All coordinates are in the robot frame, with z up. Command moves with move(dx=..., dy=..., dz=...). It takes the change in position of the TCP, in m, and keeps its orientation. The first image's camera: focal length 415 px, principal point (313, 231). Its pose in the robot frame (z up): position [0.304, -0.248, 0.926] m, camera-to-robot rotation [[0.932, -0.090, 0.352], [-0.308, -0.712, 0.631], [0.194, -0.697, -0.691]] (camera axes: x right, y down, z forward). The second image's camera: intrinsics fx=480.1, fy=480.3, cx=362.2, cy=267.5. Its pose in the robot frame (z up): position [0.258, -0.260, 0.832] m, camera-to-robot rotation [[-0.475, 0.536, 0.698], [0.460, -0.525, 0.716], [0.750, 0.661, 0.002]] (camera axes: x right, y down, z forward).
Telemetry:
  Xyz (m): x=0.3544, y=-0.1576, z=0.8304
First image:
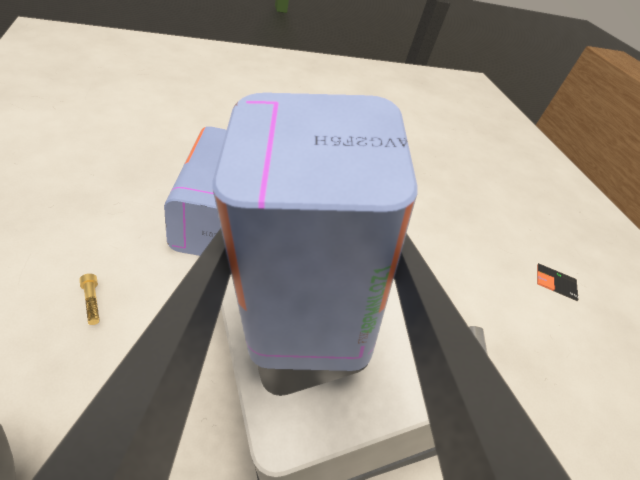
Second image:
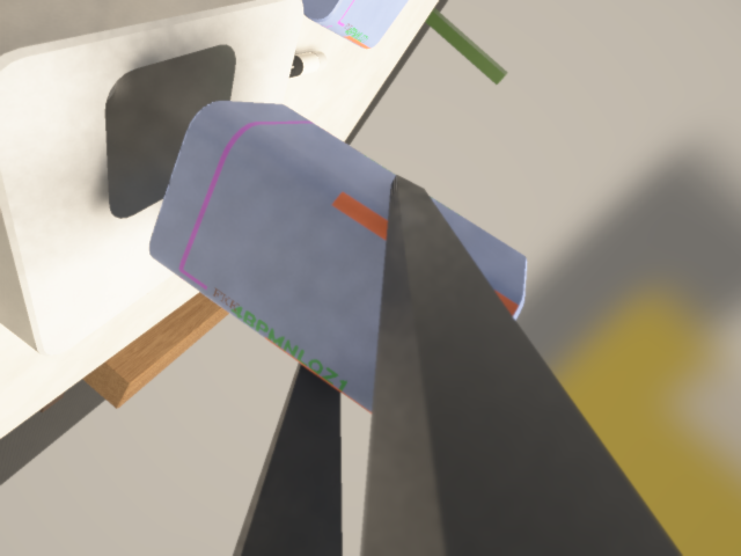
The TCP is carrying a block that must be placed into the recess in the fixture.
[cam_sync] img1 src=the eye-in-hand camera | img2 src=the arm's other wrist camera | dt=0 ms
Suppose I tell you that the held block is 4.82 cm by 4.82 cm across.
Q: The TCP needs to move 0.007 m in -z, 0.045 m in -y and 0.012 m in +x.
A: move(dx=0.0120, dy=-0.0450, dz=-0.0070)

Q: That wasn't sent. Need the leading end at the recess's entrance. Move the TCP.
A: move(dx=0.0025, dy=0.0032, dz=-0.0206)
